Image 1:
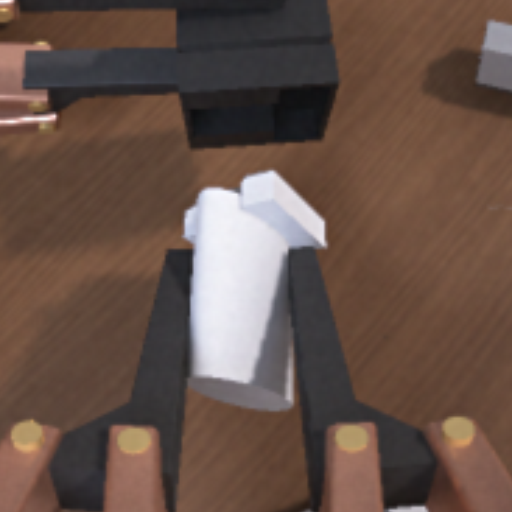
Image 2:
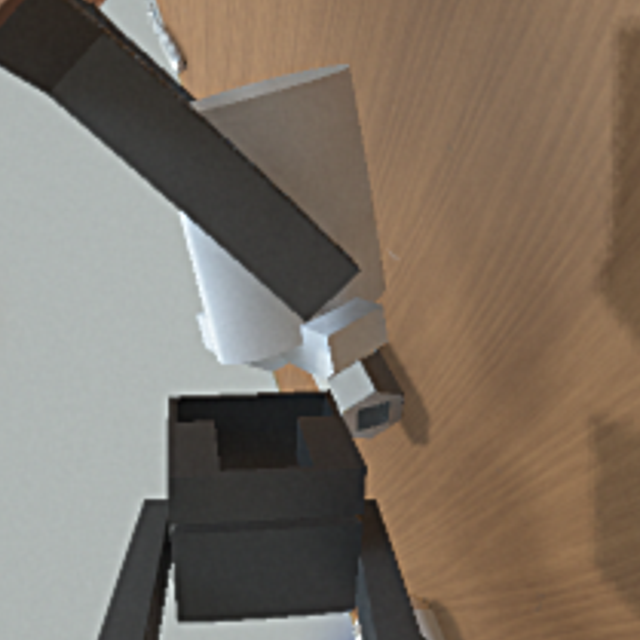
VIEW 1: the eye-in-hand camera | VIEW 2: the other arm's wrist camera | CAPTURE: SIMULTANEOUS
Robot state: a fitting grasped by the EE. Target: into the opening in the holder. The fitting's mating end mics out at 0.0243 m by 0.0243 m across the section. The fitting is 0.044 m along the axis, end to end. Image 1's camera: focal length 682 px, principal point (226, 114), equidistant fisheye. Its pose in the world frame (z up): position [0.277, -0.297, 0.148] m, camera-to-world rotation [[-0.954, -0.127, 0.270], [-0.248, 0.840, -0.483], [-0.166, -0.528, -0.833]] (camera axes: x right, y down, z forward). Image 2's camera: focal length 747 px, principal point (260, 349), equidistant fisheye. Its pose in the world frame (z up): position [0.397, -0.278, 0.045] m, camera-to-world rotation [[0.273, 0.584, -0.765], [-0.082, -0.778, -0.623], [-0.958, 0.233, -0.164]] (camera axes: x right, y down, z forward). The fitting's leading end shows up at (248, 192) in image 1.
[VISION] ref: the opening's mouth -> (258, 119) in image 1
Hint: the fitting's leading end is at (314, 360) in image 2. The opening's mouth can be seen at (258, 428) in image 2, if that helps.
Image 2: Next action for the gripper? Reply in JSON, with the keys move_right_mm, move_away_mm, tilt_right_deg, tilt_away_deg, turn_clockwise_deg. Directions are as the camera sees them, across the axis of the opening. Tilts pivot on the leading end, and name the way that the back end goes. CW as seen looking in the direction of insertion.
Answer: {"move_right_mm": -9.1, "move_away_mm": 1.6, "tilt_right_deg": 11, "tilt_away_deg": 8, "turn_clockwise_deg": 29}
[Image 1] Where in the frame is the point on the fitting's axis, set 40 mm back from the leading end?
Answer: (243, 376)
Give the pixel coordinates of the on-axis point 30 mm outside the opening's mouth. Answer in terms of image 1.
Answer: (270, 260)
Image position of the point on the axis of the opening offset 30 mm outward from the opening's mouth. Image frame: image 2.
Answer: (257, 254)
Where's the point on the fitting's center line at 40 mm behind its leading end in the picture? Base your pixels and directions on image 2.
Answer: (264, 114)
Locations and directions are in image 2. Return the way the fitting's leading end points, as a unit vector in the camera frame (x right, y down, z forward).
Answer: [0.20, 0.87, 0.45]
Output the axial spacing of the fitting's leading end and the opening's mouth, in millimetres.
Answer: 13 mm
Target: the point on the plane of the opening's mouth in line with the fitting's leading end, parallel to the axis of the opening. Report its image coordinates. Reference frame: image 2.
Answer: (312, 433)
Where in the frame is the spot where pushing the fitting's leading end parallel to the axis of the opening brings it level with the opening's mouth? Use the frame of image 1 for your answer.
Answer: (244, 135)
